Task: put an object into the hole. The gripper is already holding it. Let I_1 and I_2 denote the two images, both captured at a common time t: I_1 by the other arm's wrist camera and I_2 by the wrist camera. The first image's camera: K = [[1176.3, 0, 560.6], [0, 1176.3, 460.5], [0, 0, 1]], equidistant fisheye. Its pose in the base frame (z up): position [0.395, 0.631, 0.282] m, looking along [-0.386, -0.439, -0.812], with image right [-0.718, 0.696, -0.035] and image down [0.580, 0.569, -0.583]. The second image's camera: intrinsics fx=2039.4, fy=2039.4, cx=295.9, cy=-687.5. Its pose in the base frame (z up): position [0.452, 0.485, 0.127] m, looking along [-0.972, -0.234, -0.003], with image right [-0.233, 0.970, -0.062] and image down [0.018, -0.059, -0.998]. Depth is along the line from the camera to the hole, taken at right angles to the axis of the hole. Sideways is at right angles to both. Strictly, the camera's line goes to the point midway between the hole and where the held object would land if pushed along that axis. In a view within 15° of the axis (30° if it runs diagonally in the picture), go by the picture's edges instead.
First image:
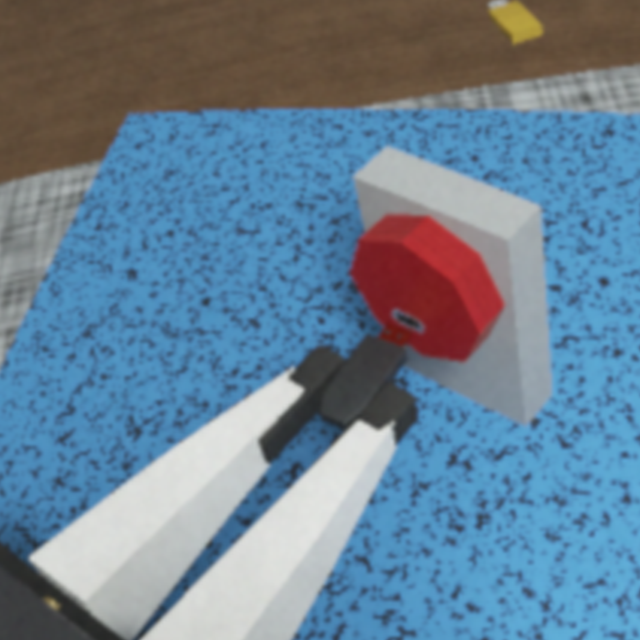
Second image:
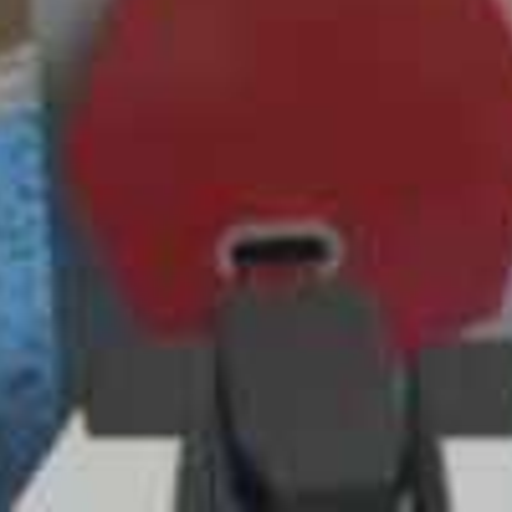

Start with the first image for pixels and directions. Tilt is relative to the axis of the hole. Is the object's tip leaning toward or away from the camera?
It's leaning away from the camera.

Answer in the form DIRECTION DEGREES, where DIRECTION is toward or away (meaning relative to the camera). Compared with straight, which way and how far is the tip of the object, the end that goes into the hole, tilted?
away 4

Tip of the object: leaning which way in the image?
Left

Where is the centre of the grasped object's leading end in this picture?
(399, 329)

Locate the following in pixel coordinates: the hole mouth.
(407, 320)

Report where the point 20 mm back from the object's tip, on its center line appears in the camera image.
(362, 380)

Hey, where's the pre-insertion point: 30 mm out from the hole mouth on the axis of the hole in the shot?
(340, 392)

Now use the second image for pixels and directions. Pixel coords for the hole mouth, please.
(279, 253)

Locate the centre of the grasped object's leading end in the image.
(276, 274)

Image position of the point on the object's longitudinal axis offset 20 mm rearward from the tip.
(305, 395)

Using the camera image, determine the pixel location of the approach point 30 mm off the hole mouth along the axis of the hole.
(274, 441)

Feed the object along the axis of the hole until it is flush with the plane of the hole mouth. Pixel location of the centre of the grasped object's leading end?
(277, 255)

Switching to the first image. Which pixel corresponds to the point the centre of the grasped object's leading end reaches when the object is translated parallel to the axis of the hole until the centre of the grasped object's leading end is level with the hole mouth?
(407, 320)

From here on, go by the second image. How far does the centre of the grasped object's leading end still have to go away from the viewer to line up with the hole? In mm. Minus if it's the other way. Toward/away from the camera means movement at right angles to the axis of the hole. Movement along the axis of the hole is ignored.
-0.2
